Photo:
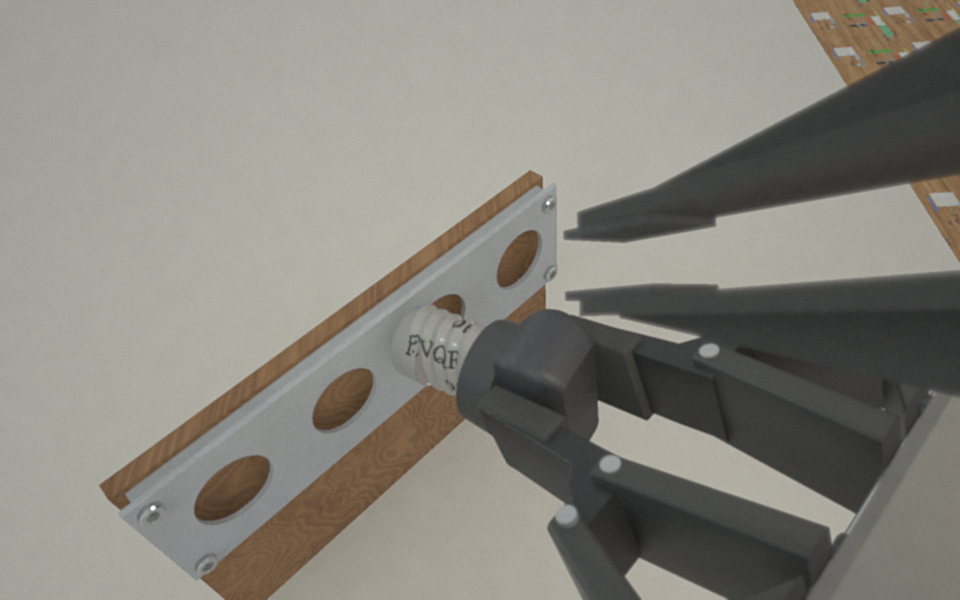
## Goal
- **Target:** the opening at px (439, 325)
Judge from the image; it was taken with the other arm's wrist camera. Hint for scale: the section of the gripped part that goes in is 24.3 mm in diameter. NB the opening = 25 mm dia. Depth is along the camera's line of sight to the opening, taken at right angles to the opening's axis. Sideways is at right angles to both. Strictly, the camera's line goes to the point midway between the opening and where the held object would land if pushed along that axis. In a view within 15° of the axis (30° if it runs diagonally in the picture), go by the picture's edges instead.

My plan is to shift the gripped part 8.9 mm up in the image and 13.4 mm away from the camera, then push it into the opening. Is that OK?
No. Swing the gripped part's back end 13.2° down in the image, pivoting on its tip. Then make that move, and guide it straight in.
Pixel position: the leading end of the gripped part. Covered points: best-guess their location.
(413, 339)
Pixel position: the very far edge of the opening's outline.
(453, 337)
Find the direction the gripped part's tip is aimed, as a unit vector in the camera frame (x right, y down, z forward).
[-0.83, -0.30, 0.47]
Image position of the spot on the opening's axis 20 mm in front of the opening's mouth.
(480, 356)
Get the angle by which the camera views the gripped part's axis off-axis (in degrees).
57.7°
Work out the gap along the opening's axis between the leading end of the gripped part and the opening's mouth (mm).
4.0 mm
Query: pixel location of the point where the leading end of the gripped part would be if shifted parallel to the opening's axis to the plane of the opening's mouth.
(405, 332)
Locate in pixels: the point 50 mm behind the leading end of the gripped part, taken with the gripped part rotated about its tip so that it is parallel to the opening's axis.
(527, 429)
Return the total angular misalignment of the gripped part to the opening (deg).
13.2°
